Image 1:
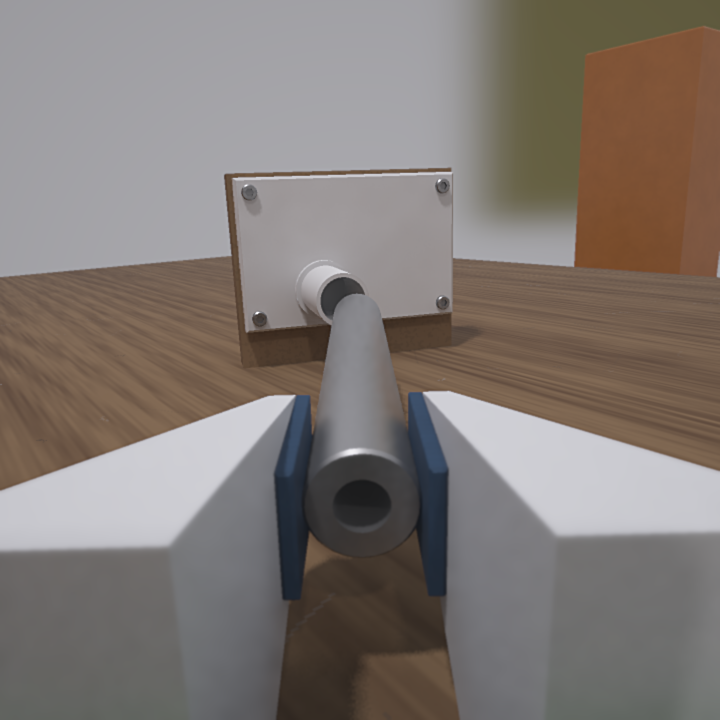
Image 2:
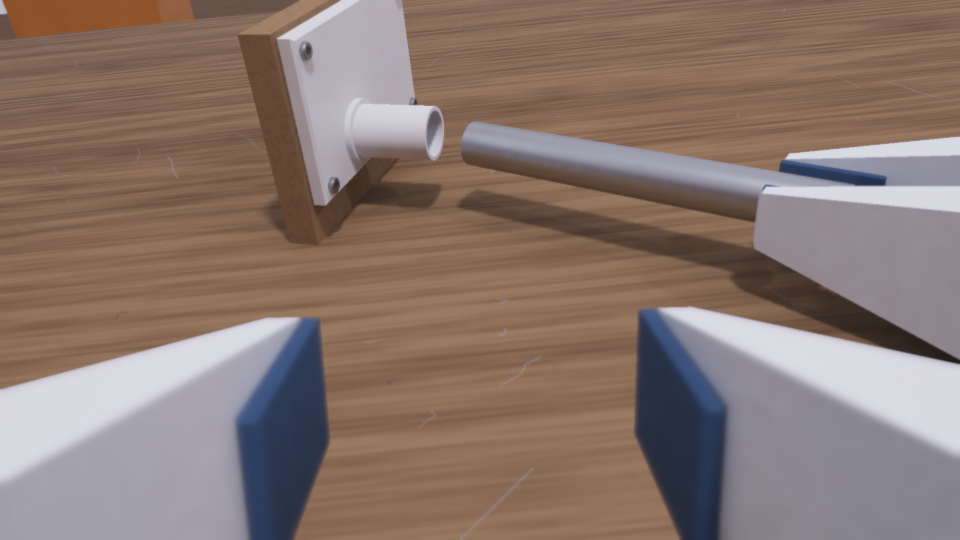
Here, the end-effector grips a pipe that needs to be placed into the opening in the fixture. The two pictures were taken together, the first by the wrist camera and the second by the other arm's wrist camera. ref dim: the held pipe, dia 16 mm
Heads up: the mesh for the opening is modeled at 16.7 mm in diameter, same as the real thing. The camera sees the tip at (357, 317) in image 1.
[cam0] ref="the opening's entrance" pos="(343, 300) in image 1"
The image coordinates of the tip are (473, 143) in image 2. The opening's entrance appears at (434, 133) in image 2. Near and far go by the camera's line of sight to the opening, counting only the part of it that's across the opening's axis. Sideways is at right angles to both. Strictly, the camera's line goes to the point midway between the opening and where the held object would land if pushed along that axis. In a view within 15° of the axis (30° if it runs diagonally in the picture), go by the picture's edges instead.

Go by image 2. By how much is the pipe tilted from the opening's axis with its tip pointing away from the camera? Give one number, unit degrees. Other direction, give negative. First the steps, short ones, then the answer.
If it were straight, the pipe would be seen about 72° from end-on
It's seen about 58° from end-on
Its rear end leans 72 - 58 = 14° towards the camera, so its tip points away from the camera
Answer: 14
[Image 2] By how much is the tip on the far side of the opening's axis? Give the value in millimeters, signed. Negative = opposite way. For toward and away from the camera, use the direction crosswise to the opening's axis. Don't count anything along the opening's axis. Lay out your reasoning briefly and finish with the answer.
Image 2: tip at (473, 143), opening at (434, 133)
Image 1: tip at (357, 317), opening at (343, 300)
Let g be the gap along the axis, d the offset away from image 2's camera, and s the offset downward in image 2
s ≈ 3.0 mm
In image 2 it looks 14.1 mm out along the axis: 0.93 g + 0.36 d = 14.1
In image 1 it looks 6.9 mm out along the axis: 0.29 g + 0.94 d + 0.16 s = 6.9
Solving: g = 14.2 mm, d = 2.4 mm
Answer: 2.4
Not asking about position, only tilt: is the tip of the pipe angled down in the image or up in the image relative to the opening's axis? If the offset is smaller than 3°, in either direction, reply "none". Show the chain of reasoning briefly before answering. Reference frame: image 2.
Tip at (473, 143)
50 mm back along its center line: (598, 166)
If it were straight, that would be at (610, 149)
The difference has a component of 17.0 px down in the image
At about 2.98 px/mm, that's 17.0 / 2.98 = 5.7 mm
Its rear end leans asin(5.7 / 50) = 7° that way, so its tip points up in the image
Answer: up
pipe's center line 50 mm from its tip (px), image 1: (358, 354)
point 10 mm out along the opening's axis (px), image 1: (350, 304)
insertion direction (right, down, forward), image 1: [-0.28, -0.24, 0.93]
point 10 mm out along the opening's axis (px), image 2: (460, 134)
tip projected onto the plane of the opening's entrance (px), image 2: (437, 141)
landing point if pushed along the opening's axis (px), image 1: (346, 310)
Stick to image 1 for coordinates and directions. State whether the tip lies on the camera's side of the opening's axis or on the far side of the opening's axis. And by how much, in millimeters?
far side, 3.0 mm
